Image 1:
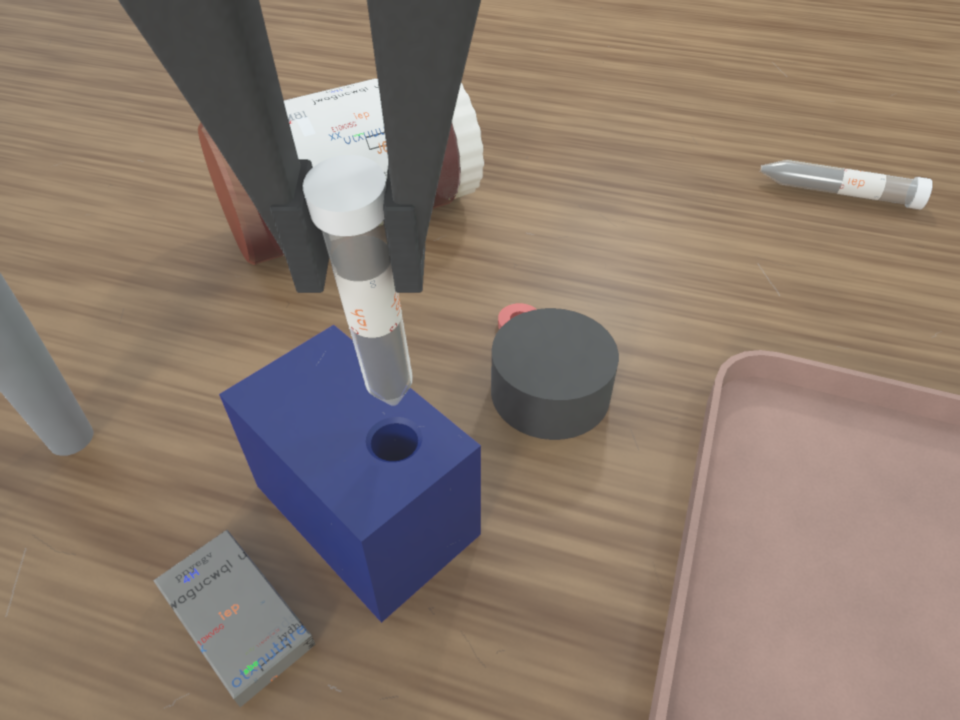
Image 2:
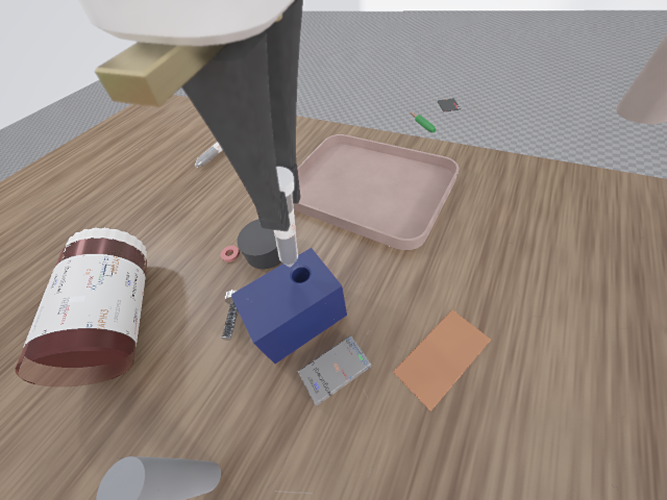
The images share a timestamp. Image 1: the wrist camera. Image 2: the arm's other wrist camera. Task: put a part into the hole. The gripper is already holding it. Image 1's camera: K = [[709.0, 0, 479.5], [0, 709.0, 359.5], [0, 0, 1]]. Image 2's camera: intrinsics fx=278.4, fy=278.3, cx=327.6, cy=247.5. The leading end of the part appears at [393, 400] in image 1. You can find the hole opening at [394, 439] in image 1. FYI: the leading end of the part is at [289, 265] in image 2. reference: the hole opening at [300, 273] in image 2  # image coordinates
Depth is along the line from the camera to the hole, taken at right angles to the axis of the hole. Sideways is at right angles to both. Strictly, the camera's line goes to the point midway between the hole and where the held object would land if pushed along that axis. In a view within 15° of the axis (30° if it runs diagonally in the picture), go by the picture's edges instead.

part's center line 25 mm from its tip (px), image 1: [382, 350]
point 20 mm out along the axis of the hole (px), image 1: [387, 393]
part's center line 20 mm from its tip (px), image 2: [287, 249]
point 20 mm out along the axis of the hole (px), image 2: [294, 258]
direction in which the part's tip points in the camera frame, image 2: [-0.04, 0.57, 0.82]
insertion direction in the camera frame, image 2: [0.12, 0.60, 0.79]
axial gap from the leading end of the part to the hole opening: 10 mm
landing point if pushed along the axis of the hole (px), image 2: [293, 272]
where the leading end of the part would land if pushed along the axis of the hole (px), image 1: [396, 423]
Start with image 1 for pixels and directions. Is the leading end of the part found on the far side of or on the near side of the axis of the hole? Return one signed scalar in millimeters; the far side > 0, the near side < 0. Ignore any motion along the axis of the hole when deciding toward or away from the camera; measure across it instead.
6
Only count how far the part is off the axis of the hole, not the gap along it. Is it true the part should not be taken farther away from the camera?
Yes
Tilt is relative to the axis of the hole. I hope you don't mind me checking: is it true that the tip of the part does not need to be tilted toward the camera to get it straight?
No
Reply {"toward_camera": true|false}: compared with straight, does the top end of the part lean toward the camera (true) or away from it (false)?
{"toward_camera": true}
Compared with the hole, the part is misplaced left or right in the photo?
Right
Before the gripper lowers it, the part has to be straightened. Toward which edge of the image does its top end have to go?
Right
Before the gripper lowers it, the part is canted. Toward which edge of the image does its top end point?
Left
